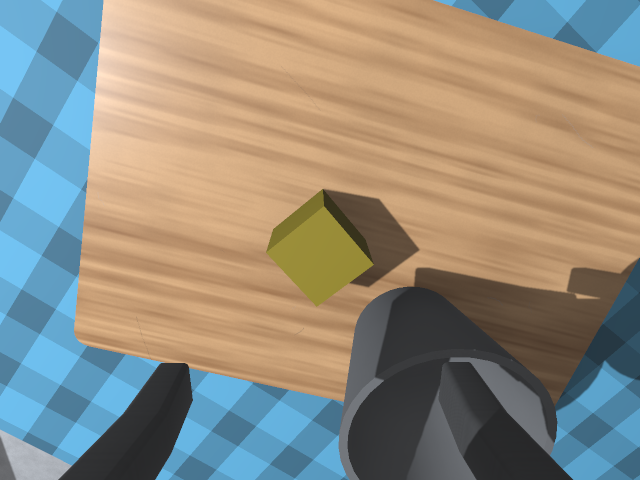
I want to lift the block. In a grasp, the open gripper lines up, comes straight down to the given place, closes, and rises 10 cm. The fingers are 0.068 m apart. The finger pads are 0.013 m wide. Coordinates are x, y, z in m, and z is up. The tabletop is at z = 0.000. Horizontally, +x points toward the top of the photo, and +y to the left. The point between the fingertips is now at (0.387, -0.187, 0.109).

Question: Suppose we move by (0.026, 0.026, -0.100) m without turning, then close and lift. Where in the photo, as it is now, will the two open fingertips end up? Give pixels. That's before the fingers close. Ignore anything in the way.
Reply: (188, 199) and (331, 199)

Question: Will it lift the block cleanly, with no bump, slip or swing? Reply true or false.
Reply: false

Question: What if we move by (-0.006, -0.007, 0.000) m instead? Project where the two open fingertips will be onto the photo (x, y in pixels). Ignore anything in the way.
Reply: (217, 402) and (461, 401)

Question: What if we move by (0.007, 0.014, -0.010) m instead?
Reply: (149, 339) and (384, 338)

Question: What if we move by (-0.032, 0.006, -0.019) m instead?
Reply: (197, 423) and (397, 422)

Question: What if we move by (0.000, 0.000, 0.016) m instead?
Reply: (171, 429) and (459, 428)
